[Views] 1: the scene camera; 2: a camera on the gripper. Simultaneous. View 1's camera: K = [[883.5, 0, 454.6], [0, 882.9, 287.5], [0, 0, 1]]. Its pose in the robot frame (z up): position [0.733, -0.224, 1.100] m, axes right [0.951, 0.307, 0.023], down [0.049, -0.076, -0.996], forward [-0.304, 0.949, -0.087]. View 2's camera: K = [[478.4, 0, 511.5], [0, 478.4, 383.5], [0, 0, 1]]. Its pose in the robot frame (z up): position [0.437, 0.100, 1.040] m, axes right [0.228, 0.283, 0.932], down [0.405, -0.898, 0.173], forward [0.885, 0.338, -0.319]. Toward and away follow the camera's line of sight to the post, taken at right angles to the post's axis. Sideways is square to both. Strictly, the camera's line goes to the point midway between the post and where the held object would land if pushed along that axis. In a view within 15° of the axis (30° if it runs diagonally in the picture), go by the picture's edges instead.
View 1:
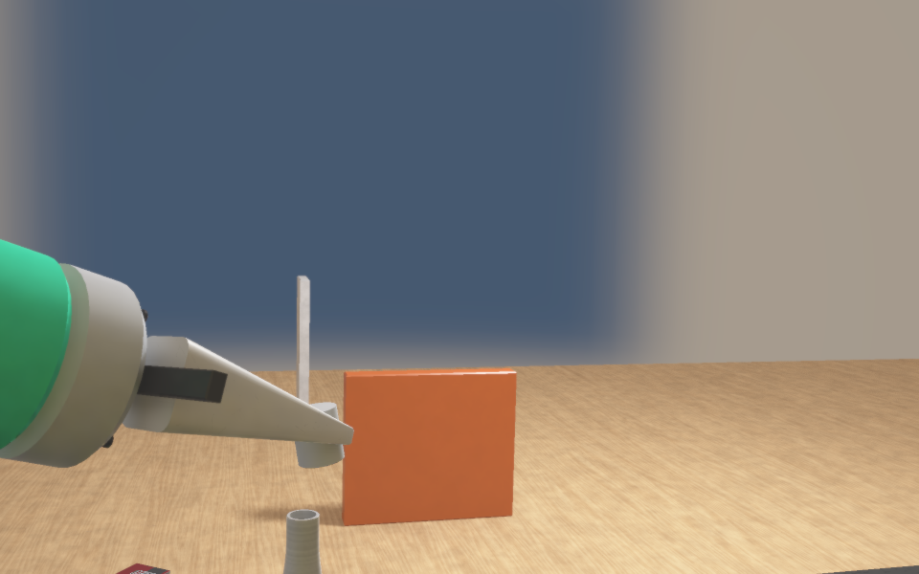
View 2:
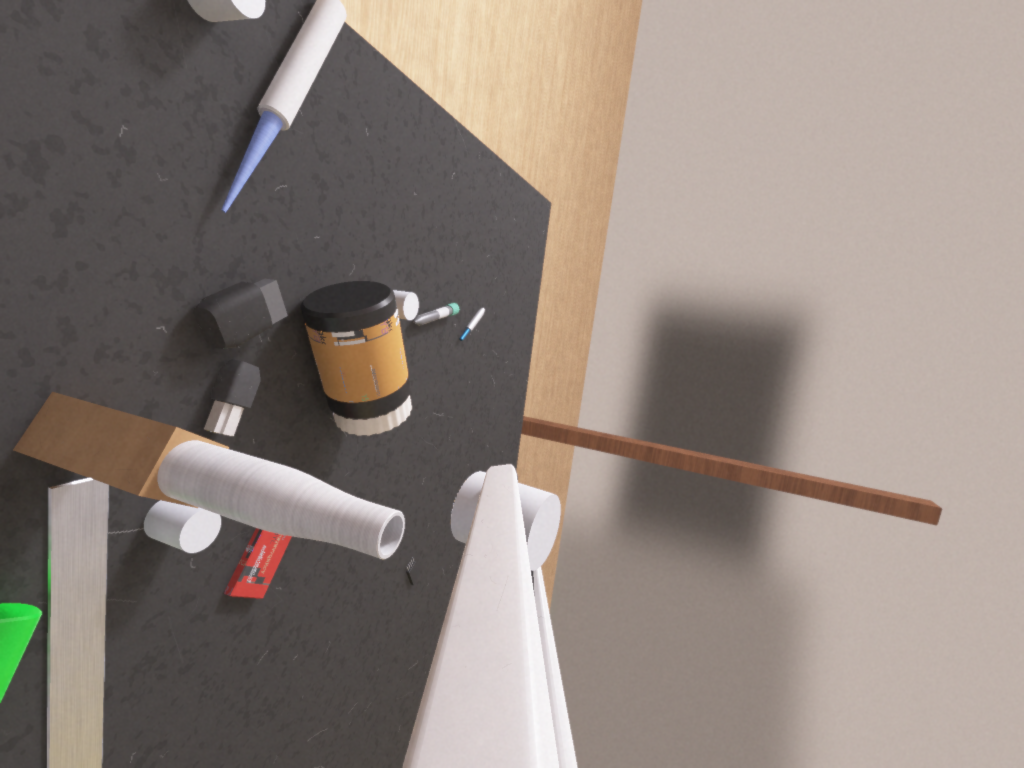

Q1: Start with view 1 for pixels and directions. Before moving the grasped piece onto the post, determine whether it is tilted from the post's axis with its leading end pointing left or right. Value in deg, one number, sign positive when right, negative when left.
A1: 9
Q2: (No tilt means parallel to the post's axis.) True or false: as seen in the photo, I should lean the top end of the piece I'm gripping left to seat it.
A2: False
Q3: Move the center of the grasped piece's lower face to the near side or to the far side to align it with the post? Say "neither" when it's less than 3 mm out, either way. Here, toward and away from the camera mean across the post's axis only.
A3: near side
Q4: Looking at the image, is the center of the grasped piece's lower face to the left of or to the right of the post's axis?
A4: right
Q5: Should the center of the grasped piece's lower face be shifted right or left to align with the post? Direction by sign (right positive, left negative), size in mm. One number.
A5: -7.6
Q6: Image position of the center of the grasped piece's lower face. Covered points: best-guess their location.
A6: [321, 460]
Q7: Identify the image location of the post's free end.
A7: [302, 514]
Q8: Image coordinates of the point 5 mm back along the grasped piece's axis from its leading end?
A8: [319, 449]
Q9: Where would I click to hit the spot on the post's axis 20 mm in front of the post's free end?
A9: [303, 467]
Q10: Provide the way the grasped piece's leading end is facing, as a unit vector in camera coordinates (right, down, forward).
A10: [0.14, 0.98, 0.11]
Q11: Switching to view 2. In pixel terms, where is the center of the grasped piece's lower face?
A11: [471, 505]
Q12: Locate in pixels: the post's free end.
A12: [391, 535]
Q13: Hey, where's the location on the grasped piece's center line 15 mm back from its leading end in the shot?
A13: [517, 522]
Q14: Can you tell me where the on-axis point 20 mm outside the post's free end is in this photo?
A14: [455, 555]
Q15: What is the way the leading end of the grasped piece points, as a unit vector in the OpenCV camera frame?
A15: [-0.87, -0.18, 0.47]
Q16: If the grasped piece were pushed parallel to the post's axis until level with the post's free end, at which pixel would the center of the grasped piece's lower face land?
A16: [411, 488]
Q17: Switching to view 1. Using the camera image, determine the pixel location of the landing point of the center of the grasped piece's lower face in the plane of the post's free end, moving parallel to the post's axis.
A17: [321, 504]
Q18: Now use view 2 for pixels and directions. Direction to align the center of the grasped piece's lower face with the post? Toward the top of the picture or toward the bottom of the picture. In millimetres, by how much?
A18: 13.6 mm down
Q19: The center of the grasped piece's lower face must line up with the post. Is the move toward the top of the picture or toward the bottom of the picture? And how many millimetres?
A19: 13.6 mm down
